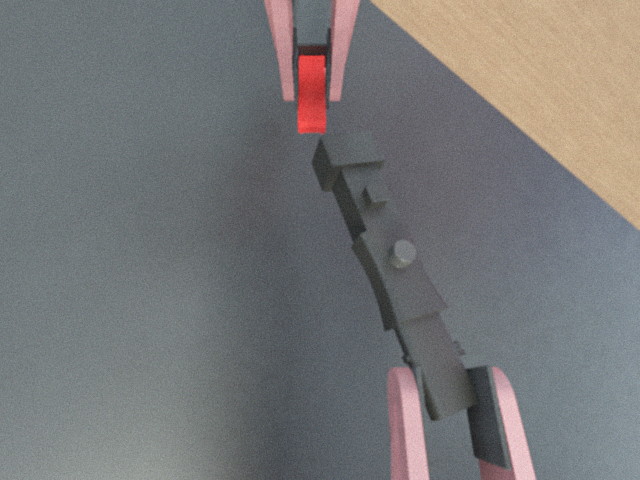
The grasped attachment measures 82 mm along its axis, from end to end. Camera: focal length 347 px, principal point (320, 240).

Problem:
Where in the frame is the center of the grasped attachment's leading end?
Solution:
(340, 147)
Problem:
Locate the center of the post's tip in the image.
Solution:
(311, 129)
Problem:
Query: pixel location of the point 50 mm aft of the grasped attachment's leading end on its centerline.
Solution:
(401, 287)
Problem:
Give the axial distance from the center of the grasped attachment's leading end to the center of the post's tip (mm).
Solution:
13 mm
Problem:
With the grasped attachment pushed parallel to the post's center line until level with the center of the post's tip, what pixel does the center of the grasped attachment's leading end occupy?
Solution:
(339, 116)
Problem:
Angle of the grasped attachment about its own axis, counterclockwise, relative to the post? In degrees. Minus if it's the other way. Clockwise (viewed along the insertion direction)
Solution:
-14
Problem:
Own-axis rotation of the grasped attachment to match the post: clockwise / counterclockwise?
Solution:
counterclockwise
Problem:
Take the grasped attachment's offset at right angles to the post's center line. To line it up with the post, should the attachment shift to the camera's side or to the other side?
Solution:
the other side
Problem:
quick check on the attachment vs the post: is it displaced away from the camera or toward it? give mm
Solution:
toward the camera, 6 mm
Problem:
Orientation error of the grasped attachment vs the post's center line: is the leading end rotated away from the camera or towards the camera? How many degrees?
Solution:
towards, 1 deg
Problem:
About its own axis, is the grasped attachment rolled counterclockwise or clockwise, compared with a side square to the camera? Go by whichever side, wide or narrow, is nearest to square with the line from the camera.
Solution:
clockwise
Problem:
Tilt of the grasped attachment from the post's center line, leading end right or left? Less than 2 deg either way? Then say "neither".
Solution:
left
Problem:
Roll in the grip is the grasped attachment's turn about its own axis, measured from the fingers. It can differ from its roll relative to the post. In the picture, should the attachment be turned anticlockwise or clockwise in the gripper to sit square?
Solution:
anticlockwise
